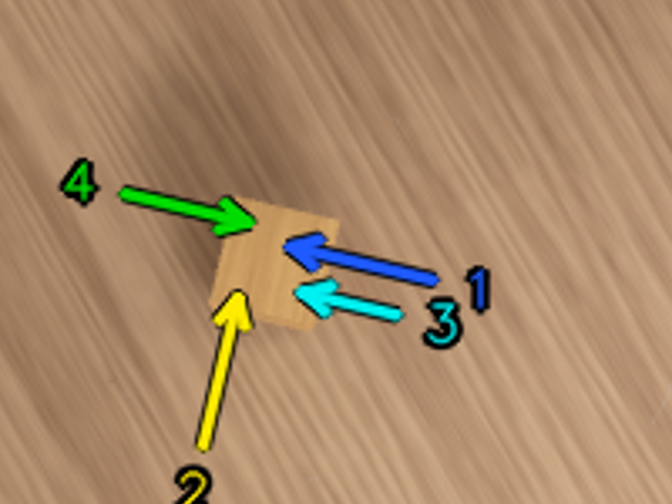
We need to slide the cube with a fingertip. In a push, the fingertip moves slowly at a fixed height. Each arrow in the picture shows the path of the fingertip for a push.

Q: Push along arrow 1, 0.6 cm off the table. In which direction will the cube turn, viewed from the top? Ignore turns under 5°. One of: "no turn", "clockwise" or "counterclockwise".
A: counterclockwise
